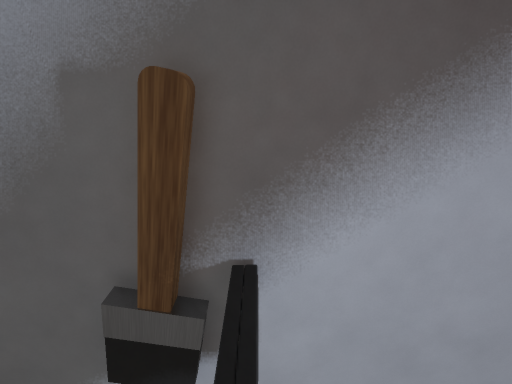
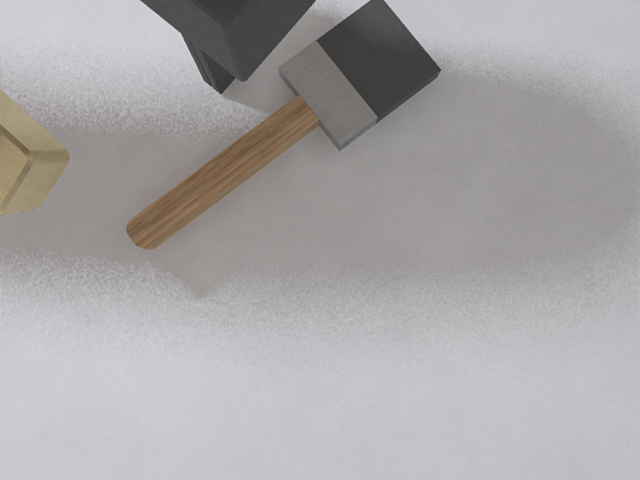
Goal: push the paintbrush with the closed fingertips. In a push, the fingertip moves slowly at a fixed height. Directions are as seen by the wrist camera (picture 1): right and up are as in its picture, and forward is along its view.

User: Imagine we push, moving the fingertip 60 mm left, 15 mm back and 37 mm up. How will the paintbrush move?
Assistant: It slides, and turns counterclockwise by about 20° (seen from above).

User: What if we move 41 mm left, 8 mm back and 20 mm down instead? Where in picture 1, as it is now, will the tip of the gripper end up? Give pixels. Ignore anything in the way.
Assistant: (164, 325)
